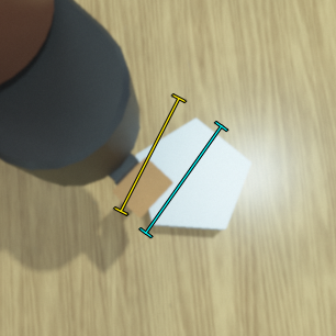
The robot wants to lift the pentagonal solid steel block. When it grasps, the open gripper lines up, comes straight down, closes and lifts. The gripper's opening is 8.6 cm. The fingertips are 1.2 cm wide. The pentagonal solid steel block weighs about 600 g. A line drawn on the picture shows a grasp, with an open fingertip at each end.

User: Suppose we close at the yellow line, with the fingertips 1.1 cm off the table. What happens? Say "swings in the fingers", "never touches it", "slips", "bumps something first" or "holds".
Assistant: slips
